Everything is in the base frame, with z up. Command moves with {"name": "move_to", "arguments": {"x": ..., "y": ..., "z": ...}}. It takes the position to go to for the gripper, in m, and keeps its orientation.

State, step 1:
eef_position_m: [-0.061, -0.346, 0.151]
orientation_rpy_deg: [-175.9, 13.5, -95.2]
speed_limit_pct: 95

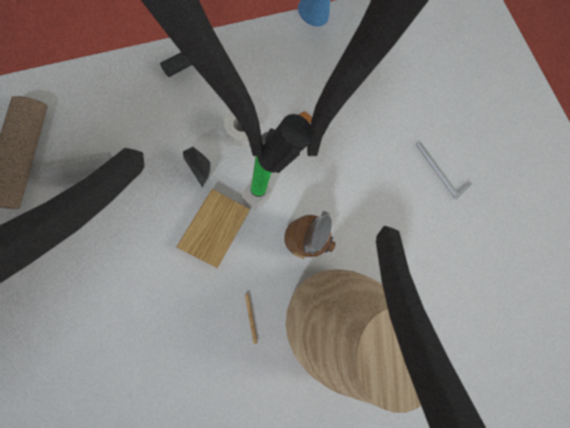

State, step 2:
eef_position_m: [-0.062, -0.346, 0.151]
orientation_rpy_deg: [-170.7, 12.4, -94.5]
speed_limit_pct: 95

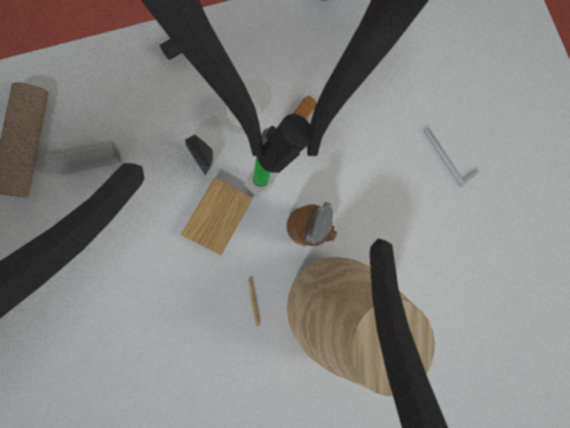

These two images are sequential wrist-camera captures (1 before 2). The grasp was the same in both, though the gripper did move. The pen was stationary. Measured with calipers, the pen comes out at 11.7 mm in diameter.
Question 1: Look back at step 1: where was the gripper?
[-0.061, -0.346, 0.151]

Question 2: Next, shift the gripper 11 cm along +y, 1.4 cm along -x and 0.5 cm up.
{"name": "move_to", "arguments": {"x": -0.076, "y": -0.236, "z": 0.156}}

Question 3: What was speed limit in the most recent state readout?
95%
